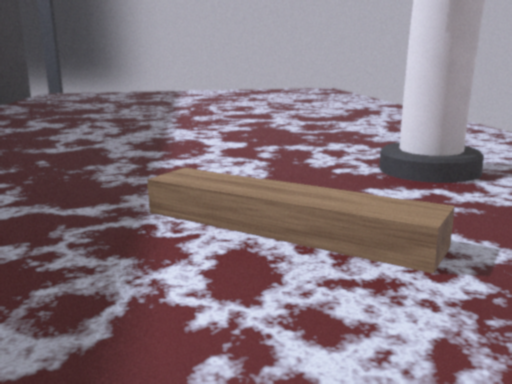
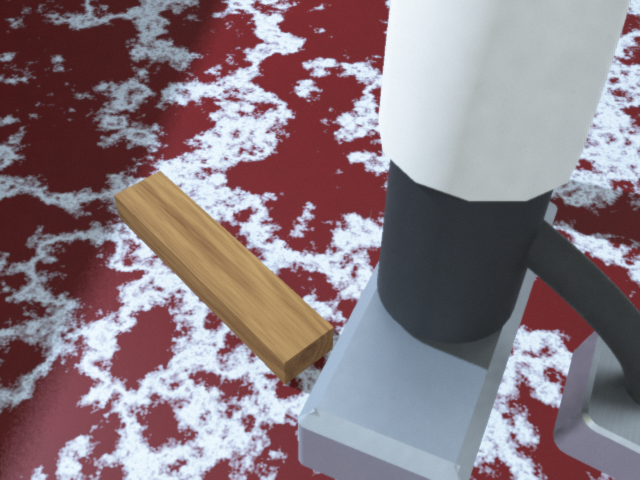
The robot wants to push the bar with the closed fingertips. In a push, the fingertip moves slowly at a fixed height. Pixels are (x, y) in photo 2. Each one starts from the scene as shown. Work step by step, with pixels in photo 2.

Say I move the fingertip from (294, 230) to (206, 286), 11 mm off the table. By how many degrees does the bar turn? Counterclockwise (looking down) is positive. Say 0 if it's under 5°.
Center of mass: (217, 267)
Looking along the push, its line passes 7 mm left of the center of mass.
Pushing on the left turns it clockwise.
Answer: -27

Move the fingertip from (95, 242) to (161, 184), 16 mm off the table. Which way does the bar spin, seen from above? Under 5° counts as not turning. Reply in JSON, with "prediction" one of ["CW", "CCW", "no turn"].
Center of mass: (217, 267)
Looking along the push, its line passes 83 mm left of the center of mass.
Pushing on the left turns it clockwise.
Answer: {"prediction": "CW"}

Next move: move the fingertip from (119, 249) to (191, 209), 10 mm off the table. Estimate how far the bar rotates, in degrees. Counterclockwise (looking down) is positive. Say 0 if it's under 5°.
Center of mass: (217, 267)
Looking along the push, its line passes 60 mm left of the center of mass.
Pushing on the left turns it clockwise.
Answer: -27

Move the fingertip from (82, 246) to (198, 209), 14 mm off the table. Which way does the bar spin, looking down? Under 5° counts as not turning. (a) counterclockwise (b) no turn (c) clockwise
Center of mass: (217, 267)
Looking along the push, its line passes 57 mm left of the center of mass.
Pushing on the left turns it clockwise.
Answer: c

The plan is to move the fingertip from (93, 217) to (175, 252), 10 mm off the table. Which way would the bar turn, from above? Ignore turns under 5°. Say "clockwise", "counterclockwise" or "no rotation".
Center of mass: (217, 267)
The line of the push goes through the center of mass.
The fingertip meets that side 69° from head-on, so it slides along it, and the force ends up left of the center of mass.
That turns it clockwise.
Answer: clockwise
